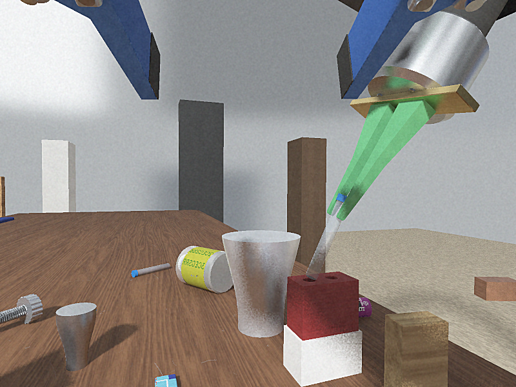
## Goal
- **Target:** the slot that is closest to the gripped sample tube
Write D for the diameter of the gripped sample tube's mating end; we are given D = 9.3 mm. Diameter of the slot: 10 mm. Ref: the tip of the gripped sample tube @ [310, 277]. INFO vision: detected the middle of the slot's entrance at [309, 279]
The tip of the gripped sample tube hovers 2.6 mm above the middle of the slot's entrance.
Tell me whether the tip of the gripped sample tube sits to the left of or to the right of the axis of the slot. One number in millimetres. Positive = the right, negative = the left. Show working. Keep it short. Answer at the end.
Tip at [310, 277], slot at [309, 279]
Gap along the axis ≈ 2.6 mm
Pushed straight in, it lands at [310, 280]
Its miss has a component of 1.3 px to the right
Scale that way ≈ 1.29 px/mm
Offset = 1.3 / 1.29 = 1.0 mm
Answer: 1.0
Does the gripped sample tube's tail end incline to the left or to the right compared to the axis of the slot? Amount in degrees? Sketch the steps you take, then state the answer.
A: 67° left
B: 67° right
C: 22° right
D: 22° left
Tip at [310, 277]
50 mm back along its center line: [335, 218]
If it were straight, that would be at [311, 213]
The difference has a component of 24.6 px to the right
At about 1.32 px/mm, that's 24.6 / 1.32 = 18.6 mm
Its tail end leans asin(18.6 / 50) = 22° that way, so its tip points to the left
Answer: C
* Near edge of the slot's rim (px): [309, 281]
